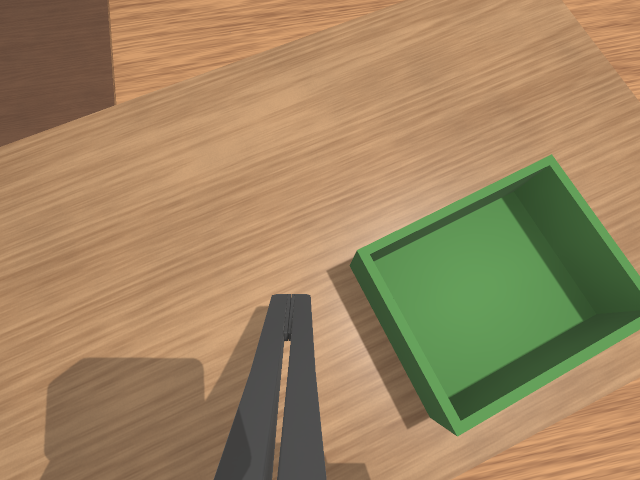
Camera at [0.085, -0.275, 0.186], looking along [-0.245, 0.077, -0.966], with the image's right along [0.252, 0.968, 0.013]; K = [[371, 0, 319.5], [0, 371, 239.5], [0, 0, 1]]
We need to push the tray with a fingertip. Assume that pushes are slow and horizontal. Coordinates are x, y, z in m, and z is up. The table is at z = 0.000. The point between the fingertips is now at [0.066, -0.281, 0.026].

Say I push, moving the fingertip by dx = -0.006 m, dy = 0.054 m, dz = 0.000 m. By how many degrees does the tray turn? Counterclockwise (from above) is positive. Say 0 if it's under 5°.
-12
